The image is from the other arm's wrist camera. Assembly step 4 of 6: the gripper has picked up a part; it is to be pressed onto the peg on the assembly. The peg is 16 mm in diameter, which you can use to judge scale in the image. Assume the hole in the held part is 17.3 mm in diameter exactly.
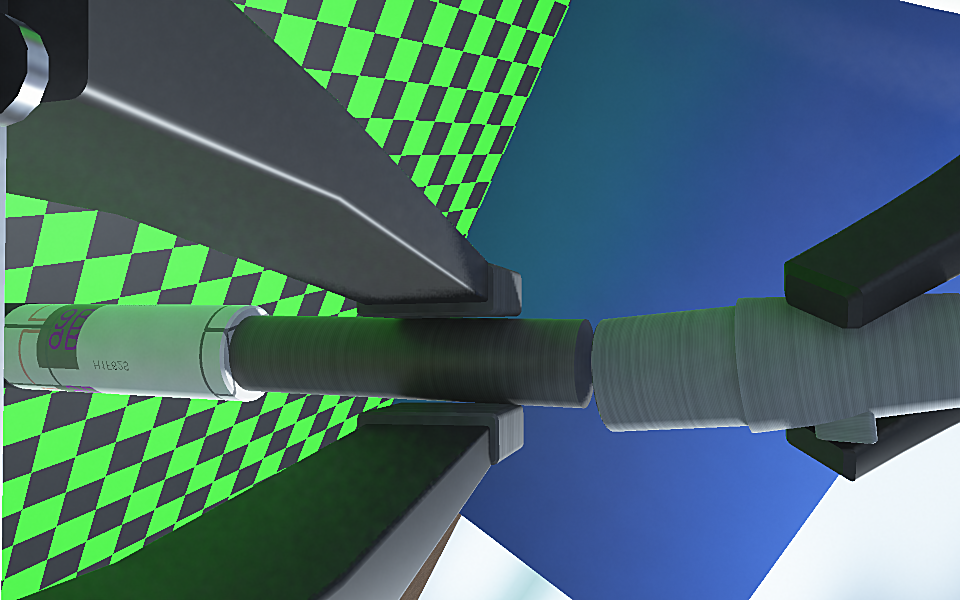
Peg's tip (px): (585, 363)
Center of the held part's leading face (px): (608, 375)
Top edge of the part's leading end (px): (603, 319)
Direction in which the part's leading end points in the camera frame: [-0.90, 0.11, 0.42]
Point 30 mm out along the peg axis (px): (761, 369)
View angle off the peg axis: 76°
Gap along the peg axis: 0.0031 m
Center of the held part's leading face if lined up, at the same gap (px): (602, 364)
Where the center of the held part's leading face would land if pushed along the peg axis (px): (591, 374)
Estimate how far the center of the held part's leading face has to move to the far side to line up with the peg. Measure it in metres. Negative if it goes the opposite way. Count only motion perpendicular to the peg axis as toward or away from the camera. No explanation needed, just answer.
-0.0049
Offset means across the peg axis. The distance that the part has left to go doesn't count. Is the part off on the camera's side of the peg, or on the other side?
the other side
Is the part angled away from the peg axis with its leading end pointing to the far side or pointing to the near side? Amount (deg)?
Far side, 4°
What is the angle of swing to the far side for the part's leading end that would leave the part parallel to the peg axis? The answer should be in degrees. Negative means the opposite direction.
-4
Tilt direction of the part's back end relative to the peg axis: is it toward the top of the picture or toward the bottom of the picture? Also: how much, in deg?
Up, 6°
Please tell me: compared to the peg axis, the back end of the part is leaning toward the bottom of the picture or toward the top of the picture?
Up
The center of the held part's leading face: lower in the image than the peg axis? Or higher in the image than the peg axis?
Lower
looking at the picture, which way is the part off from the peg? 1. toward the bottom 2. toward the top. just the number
1
